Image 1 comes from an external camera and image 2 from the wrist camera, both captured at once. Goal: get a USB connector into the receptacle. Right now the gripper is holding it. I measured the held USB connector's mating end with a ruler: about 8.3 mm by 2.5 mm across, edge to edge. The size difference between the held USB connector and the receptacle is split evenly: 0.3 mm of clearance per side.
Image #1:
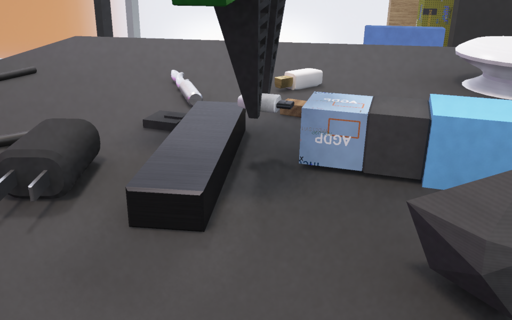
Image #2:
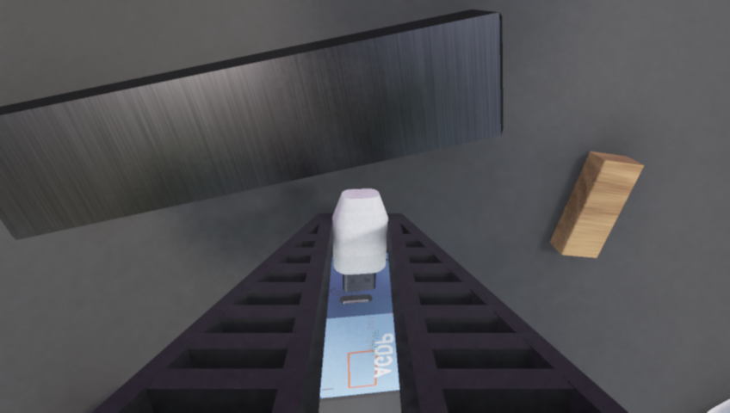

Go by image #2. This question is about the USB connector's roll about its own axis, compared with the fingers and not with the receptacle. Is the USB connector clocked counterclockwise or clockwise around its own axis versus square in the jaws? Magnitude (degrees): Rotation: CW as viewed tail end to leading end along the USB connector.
Counterclockwise, 7°
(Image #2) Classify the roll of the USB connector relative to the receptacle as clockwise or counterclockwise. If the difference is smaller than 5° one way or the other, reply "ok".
ok
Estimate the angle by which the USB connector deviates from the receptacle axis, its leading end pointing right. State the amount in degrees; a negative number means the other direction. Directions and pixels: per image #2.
-1
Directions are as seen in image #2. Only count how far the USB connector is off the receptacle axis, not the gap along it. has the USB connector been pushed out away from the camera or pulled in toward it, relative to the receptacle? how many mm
pulled in toward the camera, 4.0 mm
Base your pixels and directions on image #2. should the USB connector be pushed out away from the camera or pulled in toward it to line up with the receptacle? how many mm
pushed out away from the camera, 4.0 mm
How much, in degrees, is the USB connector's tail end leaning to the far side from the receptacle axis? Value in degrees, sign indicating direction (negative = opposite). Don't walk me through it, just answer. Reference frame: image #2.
0
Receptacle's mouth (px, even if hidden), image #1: (305, 115)
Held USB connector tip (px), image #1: (292, 105)
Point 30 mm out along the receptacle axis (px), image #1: (245, 109)
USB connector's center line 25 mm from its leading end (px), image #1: (242, 100)
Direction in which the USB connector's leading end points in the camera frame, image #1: [0.96, 0.12, -0.26]
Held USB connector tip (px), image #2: (359, 288)
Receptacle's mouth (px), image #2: (356, 298)
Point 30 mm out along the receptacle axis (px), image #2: (355, 197)
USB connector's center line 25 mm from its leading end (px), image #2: (360, 198)
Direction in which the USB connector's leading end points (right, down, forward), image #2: [-0.01, 0.89, 0.46]
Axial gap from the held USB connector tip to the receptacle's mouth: 6.8 mm
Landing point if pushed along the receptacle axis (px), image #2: (359, 309)
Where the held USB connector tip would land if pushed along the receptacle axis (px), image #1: (306, 106)
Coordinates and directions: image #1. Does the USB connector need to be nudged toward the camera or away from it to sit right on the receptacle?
Away from it
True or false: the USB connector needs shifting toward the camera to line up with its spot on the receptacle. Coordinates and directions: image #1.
False
